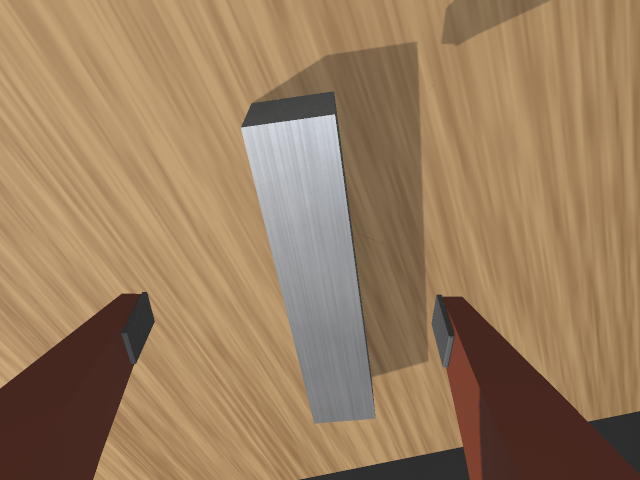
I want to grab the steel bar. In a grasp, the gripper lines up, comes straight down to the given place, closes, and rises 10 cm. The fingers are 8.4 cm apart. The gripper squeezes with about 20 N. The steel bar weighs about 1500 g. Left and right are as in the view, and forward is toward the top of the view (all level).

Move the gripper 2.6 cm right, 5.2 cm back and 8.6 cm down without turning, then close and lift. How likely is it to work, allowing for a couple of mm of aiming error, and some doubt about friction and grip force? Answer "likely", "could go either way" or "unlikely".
could go either way
